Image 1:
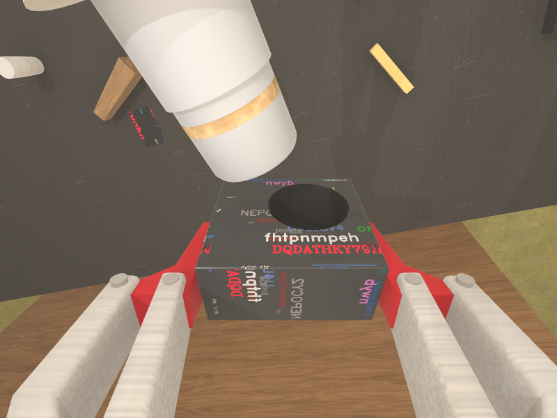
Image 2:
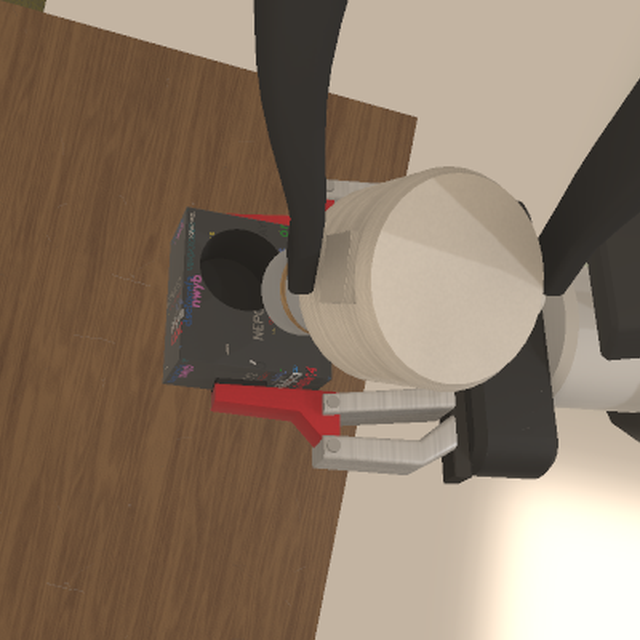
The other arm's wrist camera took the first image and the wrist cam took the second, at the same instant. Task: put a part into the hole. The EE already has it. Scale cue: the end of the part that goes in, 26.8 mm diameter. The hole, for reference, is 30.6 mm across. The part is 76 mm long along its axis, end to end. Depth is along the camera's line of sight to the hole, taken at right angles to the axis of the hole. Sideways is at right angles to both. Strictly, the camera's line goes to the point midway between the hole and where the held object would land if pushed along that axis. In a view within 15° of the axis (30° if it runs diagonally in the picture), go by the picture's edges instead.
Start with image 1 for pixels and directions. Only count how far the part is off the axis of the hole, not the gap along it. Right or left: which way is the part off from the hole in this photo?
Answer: It's off to the left.
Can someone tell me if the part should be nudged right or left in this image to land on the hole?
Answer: It should be nudged right.
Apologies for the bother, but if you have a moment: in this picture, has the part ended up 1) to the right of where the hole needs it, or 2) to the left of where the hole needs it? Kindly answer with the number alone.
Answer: 2
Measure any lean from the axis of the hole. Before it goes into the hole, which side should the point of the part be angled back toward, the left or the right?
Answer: It should be angled back toward the left.
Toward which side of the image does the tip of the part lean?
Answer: Right
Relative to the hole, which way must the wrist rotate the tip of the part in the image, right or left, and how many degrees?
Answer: Left, 22 degrees
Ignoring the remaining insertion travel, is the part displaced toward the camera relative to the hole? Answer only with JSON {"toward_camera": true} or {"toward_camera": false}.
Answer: {"toward_camera": true}
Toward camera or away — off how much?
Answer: 10.8 mm toward the camera.
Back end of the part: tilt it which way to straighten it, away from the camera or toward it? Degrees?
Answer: Away from the camera, 7°
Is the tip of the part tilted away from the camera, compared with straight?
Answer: Yes
